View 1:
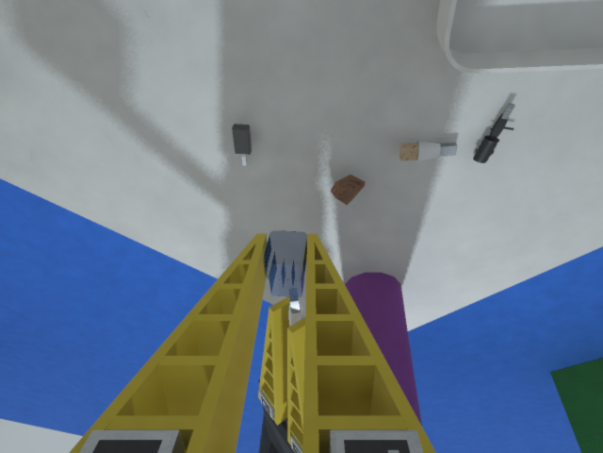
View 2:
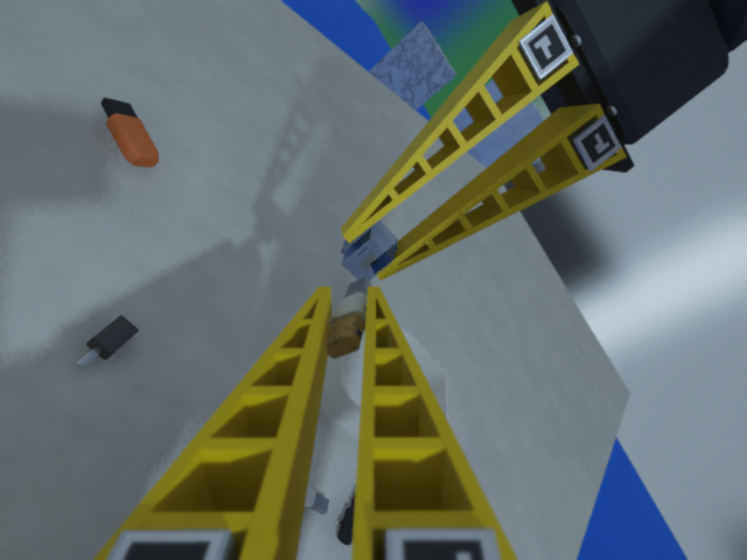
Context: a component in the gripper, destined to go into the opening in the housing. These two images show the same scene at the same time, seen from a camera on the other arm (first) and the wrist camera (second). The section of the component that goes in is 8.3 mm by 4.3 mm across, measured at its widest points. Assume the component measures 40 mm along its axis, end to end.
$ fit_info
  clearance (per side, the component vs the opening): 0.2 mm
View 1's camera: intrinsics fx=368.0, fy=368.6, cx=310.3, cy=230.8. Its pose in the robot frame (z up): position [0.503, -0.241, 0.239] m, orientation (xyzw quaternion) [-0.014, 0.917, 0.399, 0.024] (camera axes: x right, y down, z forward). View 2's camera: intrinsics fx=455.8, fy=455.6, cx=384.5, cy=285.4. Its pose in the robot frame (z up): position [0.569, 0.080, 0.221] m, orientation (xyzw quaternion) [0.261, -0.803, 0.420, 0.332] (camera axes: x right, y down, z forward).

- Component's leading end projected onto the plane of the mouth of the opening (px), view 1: [292, 276]
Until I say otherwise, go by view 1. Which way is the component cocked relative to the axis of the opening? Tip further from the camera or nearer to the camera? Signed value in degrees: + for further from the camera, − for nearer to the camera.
-7
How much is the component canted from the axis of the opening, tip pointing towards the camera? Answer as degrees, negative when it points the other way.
7
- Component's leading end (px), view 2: [360, 283]
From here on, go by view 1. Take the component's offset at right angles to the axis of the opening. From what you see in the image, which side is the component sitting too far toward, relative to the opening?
The right
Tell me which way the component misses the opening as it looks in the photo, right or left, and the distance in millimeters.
Right, 2 millimeters
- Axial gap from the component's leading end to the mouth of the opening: 14 mm
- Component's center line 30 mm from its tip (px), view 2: [346, 329]
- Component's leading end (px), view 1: [293, 294]
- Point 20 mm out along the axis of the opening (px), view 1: [291, 308]
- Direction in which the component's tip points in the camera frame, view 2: [0.12, -0.55, 0.83]
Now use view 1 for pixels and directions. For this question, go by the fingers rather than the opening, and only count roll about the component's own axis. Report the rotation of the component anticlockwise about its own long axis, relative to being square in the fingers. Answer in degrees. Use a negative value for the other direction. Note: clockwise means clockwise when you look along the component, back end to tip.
31
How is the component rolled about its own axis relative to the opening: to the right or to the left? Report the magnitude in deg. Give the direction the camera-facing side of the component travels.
Right, 13 deg
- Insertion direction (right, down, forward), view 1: [-0.02, -0.76, -0.64]
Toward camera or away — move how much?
4 mm toward the camera.
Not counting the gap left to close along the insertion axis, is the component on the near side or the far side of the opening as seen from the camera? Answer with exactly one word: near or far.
far
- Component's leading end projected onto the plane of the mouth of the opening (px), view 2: [362, 269]
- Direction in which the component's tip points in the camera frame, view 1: [-0.04, -0.68, -0.74]
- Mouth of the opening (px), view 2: [367, 262]
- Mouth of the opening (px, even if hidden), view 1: [289, 282]
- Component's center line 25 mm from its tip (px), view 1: [296, 318]
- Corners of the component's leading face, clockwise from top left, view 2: [349, 283], [366, 276], [371, 284], [355, 290]
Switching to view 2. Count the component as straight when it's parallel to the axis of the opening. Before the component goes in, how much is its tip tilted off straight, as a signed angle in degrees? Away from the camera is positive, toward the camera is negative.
-6°
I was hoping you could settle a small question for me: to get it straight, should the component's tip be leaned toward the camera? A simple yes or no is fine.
No
